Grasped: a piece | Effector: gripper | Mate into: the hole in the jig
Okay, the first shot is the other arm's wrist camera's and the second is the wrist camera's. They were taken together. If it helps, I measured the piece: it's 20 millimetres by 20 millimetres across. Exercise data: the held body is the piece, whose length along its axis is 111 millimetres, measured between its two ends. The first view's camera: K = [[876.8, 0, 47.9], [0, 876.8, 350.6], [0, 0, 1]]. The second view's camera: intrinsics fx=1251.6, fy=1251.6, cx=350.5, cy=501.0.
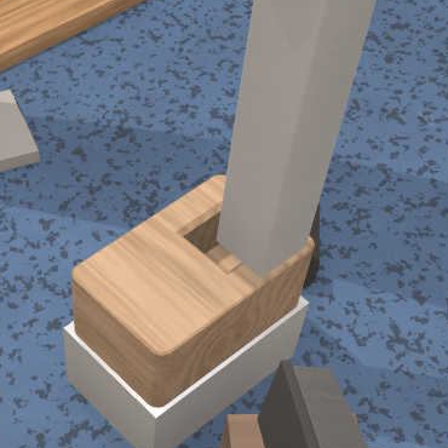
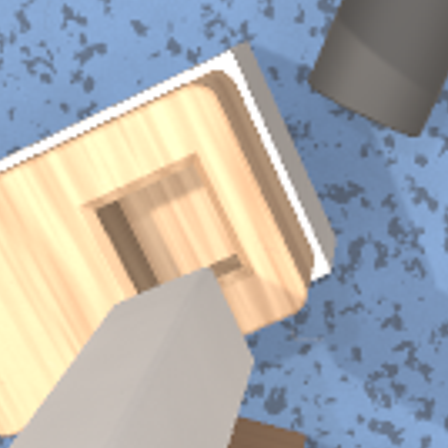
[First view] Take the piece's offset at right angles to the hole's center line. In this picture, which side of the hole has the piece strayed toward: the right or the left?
It has strayed toward the right.

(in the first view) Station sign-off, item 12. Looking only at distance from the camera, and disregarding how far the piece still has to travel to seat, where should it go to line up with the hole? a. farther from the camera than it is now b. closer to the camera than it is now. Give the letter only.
a

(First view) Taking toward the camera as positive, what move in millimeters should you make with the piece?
-11.1 mm
